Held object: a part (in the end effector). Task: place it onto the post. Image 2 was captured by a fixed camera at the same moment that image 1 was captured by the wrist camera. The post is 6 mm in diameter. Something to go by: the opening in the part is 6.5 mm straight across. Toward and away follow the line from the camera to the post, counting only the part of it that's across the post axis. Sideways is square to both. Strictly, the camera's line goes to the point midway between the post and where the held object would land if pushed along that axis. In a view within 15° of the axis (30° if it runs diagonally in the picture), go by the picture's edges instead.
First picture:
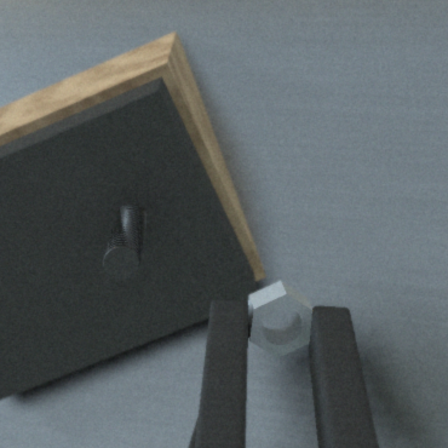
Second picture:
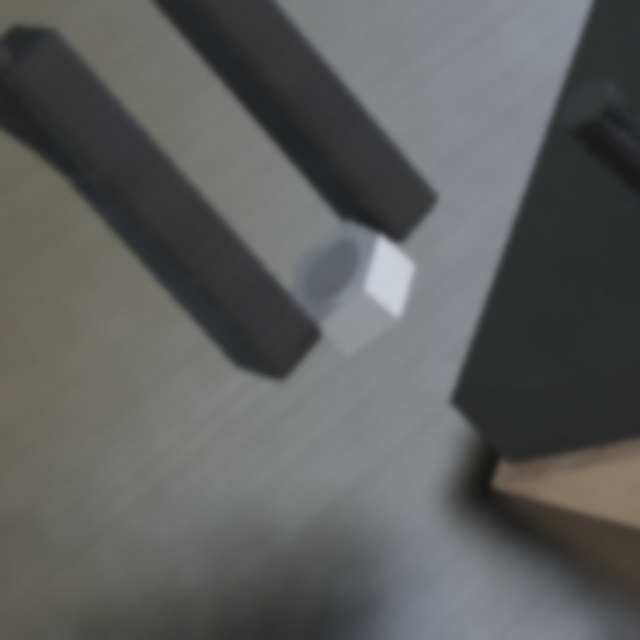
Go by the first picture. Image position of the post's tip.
(121, 263)
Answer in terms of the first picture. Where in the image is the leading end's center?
(275, 311)
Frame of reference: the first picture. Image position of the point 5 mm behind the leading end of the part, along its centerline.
(281, 326)
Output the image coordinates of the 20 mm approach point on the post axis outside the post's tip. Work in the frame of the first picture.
(103, 334)
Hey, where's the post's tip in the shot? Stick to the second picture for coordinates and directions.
(584, 102)
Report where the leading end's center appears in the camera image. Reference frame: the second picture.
(368, 303)
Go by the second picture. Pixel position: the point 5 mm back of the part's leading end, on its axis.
(332, 272)
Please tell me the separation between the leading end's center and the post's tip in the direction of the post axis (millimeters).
0.7
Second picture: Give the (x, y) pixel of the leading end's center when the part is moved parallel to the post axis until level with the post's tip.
(373, 308)
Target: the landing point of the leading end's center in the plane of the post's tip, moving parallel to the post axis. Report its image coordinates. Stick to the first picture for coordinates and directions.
(275, 308)
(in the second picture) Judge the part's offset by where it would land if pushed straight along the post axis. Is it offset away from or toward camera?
Toward
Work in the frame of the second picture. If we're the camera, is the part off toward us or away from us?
toward us
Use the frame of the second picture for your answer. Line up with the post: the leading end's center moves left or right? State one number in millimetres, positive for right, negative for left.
26.2
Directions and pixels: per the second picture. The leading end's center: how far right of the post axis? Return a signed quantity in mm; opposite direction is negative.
-26.2
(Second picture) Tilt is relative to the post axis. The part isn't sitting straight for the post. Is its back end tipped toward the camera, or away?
Toward
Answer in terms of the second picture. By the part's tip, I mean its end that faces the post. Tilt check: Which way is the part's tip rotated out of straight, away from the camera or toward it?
The tip is rotated 5° away from the camera.
